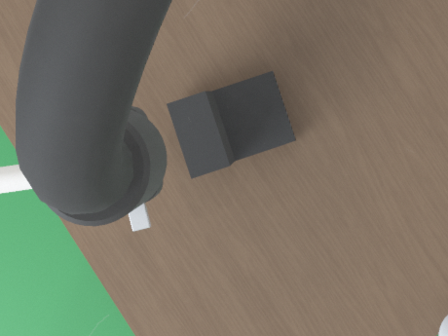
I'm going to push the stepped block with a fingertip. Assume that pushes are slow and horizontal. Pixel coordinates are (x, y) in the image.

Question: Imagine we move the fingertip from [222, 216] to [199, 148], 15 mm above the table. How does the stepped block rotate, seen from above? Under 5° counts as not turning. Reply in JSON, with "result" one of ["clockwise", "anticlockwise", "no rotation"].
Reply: {"result": "clockwise"}
